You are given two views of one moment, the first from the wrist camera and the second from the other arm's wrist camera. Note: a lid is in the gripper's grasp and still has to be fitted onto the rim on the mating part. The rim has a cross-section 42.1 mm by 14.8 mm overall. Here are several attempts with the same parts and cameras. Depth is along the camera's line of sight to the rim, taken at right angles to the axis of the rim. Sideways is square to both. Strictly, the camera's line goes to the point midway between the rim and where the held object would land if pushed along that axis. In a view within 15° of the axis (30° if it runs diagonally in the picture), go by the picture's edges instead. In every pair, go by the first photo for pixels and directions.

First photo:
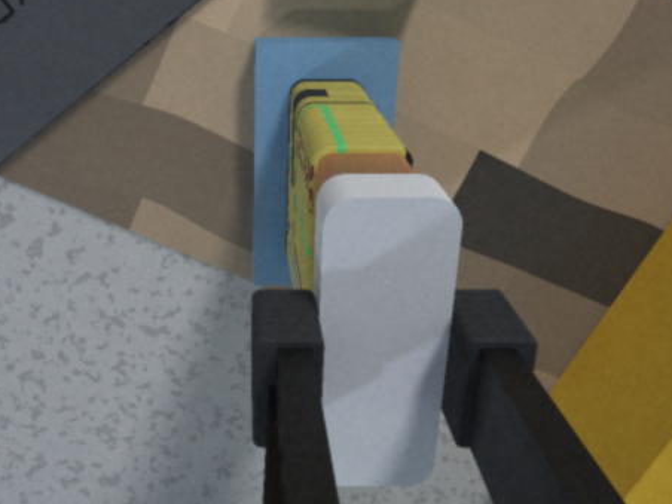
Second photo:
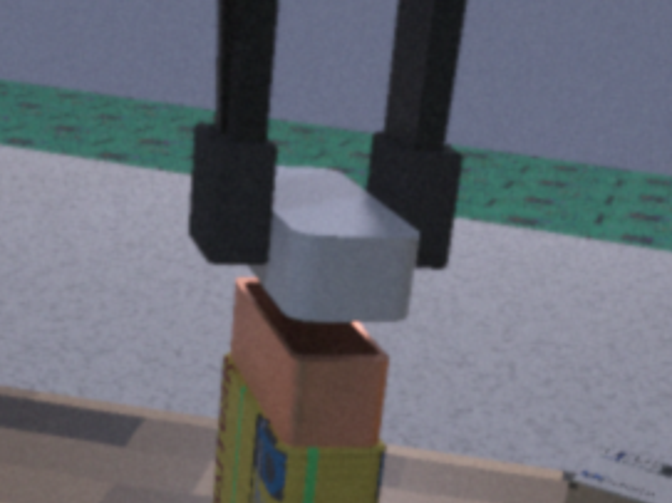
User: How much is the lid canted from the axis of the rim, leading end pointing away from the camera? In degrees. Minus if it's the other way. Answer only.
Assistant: 0
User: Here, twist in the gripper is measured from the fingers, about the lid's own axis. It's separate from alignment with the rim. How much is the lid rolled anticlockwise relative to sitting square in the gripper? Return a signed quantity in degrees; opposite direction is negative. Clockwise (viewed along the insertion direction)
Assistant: 0
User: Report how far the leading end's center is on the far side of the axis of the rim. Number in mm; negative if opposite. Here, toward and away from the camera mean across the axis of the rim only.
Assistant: 0.0
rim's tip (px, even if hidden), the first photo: (365, 302)
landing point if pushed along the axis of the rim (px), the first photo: (365, 302)

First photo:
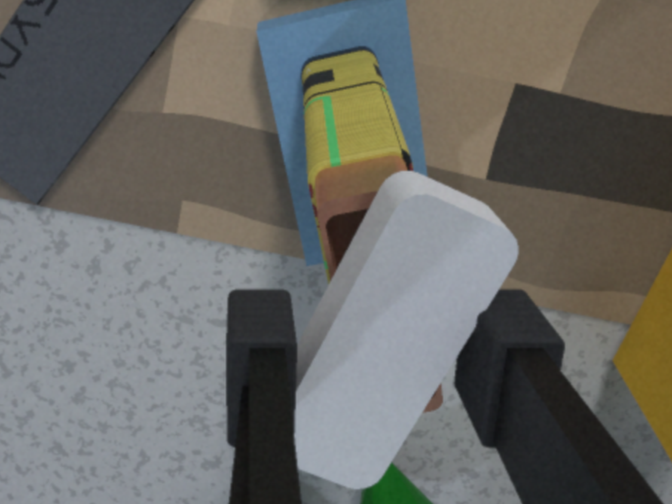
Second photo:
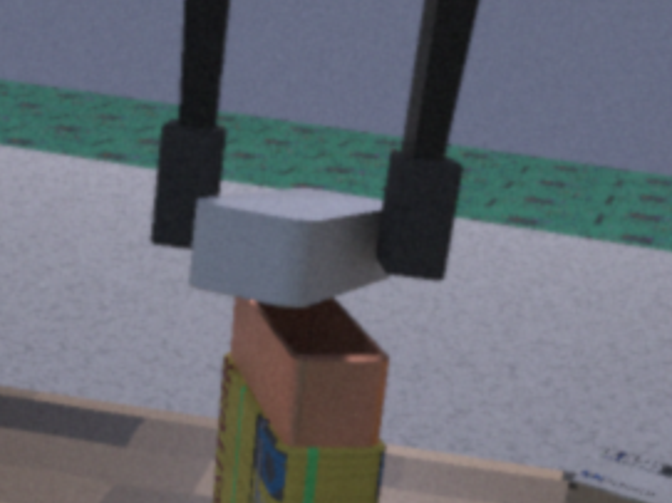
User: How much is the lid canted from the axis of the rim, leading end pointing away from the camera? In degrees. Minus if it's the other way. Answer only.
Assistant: +5
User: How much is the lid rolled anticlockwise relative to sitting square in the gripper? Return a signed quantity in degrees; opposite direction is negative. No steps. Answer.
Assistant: -24
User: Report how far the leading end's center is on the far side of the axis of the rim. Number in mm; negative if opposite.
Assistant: -2.3
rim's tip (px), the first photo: (384, 313)
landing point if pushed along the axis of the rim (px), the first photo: (372, 302)

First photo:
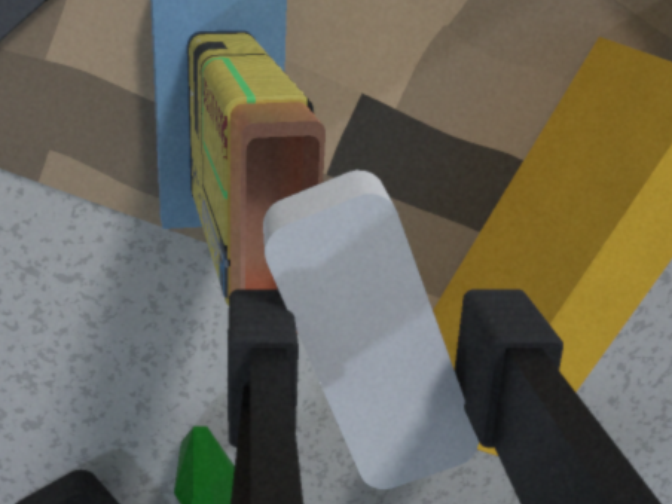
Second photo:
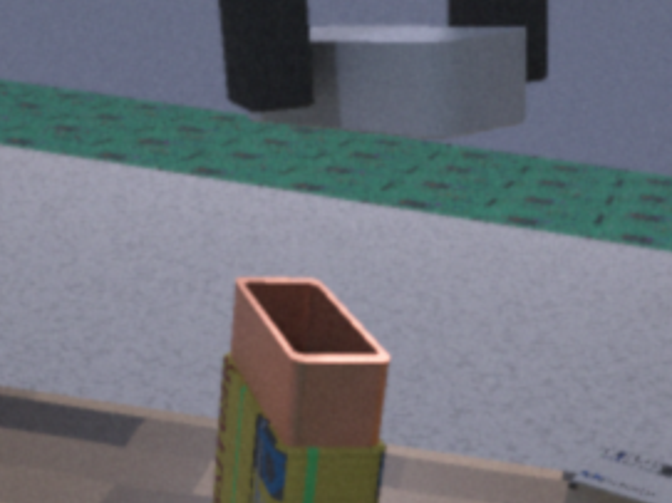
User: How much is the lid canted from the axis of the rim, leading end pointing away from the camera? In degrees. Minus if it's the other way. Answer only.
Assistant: +7
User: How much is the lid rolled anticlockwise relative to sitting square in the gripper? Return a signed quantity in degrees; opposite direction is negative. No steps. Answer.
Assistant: +23
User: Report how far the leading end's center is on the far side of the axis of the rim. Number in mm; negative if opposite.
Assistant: +5.0
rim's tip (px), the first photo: (280, 236)
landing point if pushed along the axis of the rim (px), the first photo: (320, 241)

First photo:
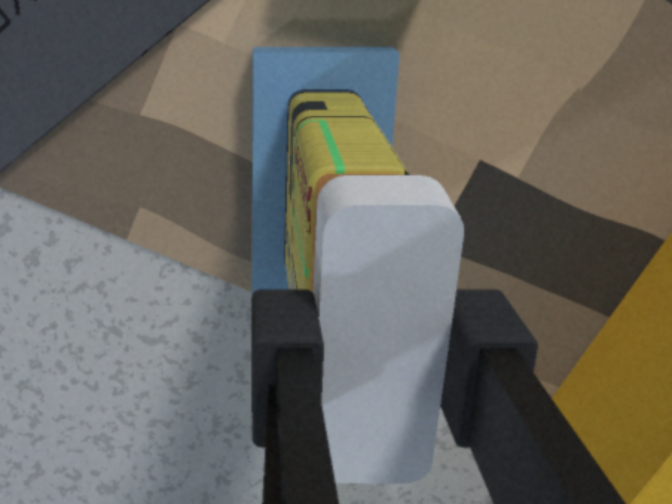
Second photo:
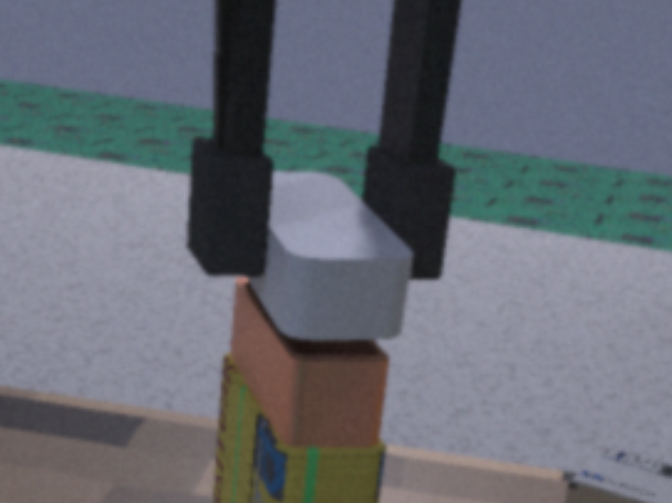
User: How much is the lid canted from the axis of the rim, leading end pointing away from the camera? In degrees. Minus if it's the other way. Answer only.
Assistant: -3
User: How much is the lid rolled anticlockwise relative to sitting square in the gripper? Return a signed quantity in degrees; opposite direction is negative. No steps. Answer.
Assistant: 0
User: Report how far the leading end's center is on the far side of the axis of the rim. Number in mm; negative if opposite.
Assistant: -2.8
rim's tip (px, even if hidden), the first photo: (363, 325)
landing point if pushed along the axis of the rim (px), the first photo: (368, 307)

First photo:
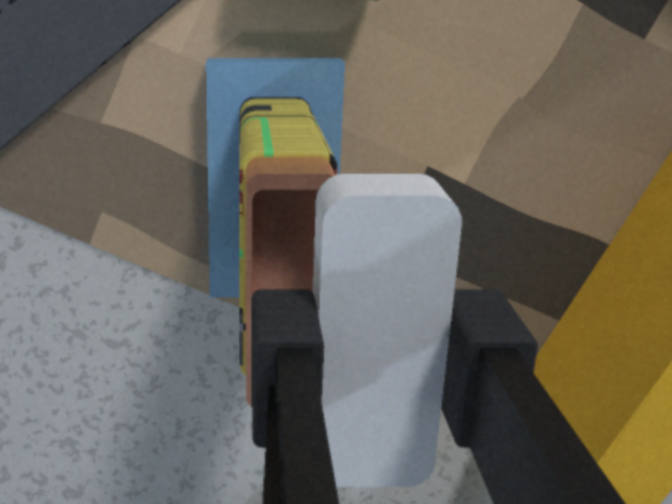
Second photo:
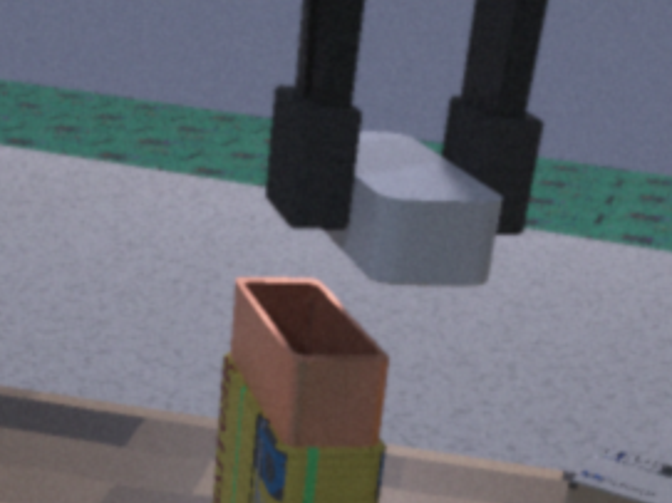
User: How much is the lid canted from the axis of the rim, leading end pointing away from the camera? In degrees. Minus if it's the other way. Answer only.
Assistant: -1
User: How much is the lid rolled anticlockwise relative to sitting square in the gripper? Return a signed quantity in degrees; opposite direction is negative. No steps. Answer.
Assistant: 0
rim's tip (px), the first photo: (290, 297)
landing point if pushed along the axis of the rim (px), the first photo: (361, 292)

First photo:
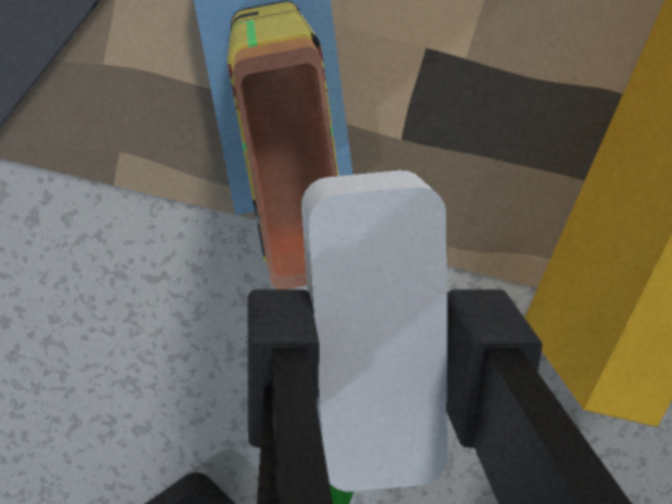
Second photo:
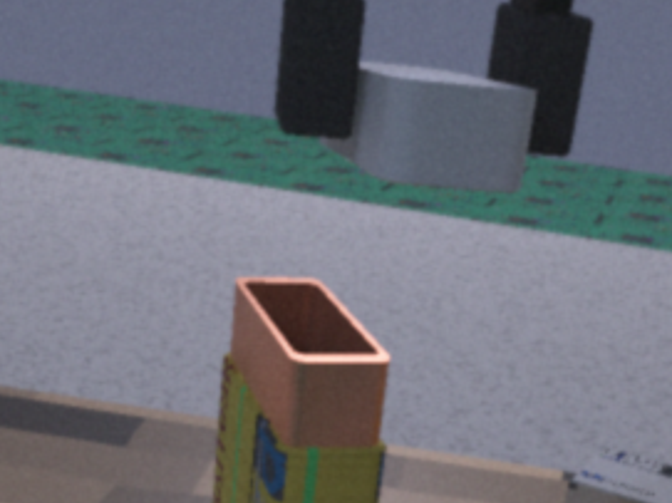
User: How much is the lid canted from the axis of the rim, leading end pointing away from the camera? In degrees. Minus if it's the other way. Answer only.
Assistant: +4
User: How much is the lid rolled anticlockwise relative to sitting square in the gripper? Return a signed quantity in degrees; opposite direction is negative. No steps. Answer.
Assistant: +5
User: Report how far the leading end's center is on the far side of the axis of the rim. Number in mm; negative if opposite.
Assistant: +17.9
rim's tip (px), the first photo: (294, 175)
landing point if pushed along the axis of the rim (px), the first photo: (348, 258)
